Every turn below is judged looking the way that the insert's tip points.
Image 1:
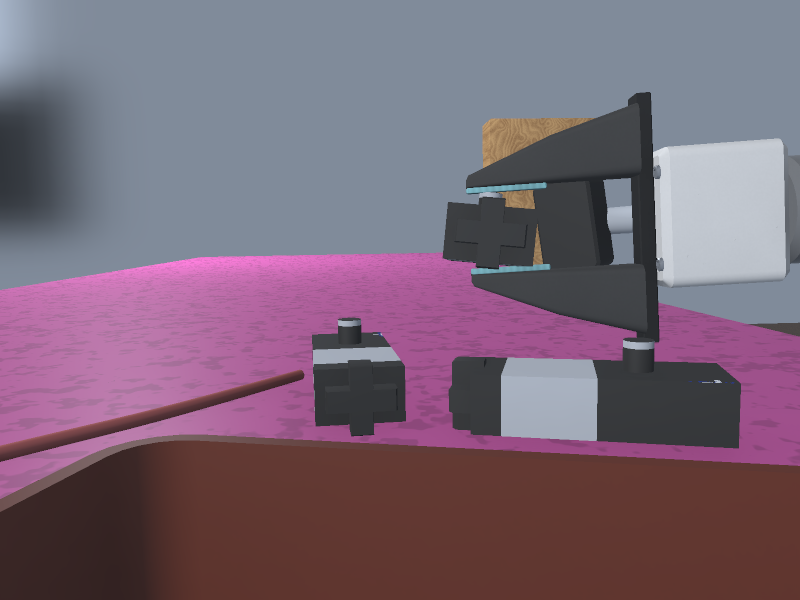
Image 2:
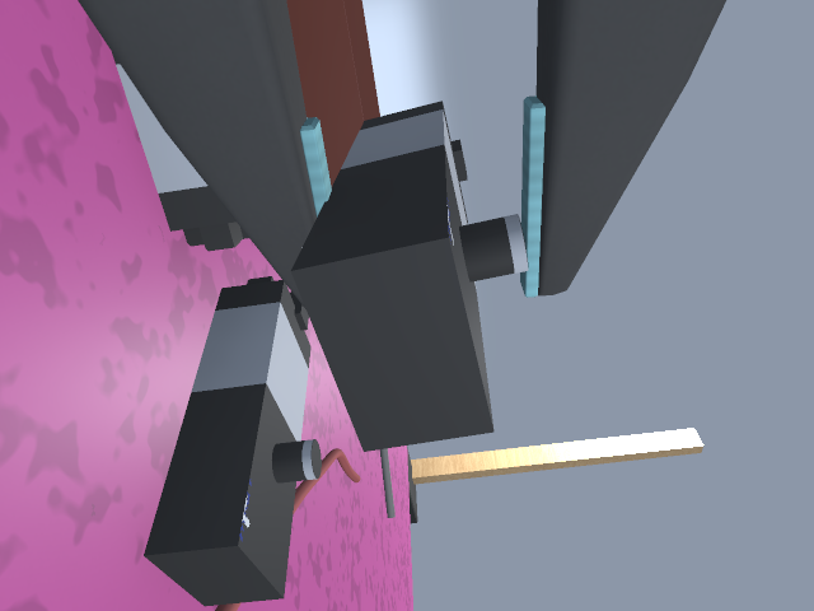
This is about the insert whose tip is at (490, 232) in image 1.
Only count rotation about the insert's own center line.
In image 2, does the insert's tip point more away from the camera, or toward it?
Away
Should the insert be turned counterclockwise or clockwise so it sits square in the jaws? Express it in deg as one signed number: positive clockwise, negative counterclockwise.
+9
